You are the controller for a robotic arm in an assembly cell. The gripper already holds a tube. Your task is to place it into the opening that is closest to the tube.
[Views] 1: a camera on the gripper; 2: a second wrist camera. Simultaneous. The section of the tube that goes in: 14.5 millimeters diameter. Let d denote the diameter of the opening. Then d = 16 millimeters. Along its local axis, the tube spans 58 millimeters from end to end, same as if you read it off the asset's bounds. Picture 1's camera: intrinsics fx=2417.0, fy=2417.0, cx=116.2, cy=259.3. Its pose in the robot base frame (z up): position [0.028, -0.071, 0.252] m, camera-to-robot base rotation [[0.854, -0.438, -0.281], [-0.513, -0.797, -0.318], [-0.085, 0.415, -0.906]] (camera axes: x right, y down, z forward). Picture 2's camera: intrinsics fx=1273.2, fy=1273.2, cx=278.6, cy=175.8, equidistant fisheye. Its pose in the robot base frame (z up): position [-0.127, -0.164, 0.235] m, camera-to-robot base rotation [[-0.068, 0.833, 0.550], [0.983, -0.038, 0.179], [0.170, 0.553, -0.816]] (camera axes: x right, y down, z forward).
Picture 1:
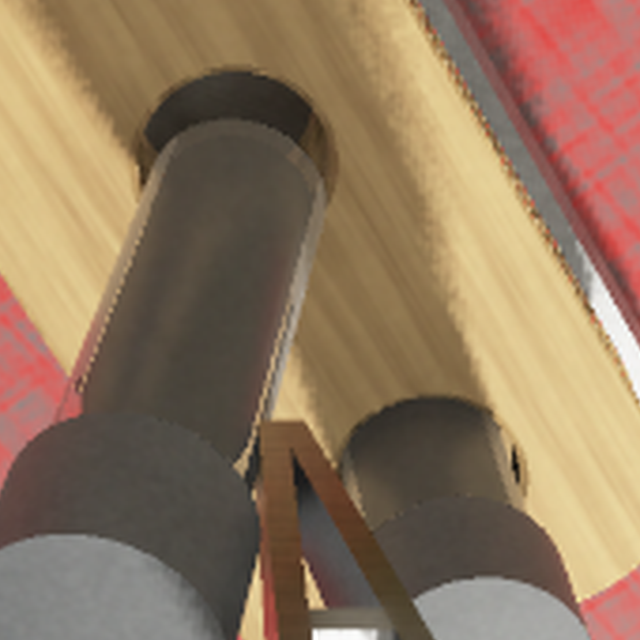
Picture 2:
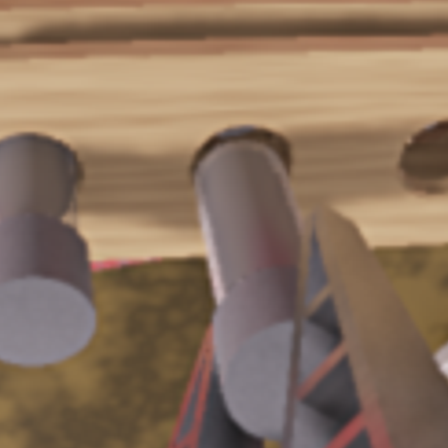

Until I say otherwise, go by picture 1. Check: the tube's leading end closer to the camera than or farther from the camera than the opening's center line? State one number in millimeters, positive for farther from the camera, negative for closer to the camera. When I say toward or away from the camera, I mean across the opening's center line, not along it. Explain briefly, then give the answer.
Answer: Picture 1: tip at (239, 192), opening at (233, 166)
Picture 2: tip at (239, 179), opening at (243, 167)
Let g be the gap along the axis, d the offset away from picture 1's camera, and s the offset to the right in picture 1
s ≈ 0.1 mm
In picture 1 it looks 2.1 mm out along the axis: 0.34 g + 0.94 d = 2.1
In picture 2 it looks 1.8 mm out along the axis: 0.64 g - 0.45 d + 0.62 s = 1.8
Solving: g = 3.4 mm, d = 1.0 mm
So: 1.0
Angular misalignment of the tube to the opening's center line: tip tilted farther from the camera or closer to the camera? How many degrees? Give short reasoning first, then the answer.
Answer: Tip at (239, 192)
50 mm back along its center line: (113, 572)
If it were straight, that would be at (277, 470)
The difference has a component of 93.2 px farther from the camera
At about 14.14 px/mm, that's 93.2 / 14.14 = 6.6 mm
Its rear end leans asin(6.6 / 50) = 8° that way, so its tip points closer to the camera
So: closer, 8°
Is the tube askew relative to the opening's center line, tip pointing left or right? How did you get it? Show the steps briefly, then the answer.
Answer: Tip at (239, 192)
50 mm back along its center line: (113, 572)
If it were straight, that would be at (277, 470)
The difference has a component of 177.9 px left
At about 15.9 px/mm, that's 177.9 / 15.9 = 11.2 mm
Its rear end leans asin(11.2 / 50) = 13° that way, so its tip points right
So: right
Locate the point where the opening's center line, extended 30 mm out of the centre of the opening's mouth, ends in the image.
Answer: (252, 308)
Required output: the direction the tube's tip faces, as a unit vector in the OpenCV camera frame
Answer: [0.20, -0.51, 0.84]
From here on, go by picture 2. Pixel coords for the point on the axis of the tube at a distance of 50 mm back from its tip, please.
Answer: (286, 349)
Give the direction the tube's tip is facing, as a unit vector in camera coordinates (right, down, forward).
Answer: [-0.14, -0.41, 0.90]
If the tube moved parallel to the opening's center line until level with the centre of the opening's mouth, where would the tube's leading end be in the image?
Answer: (236, 166)
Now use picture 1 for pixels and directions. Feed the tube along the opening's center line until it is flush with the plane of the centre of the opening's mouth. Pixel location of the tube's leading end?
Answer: (237, 178)
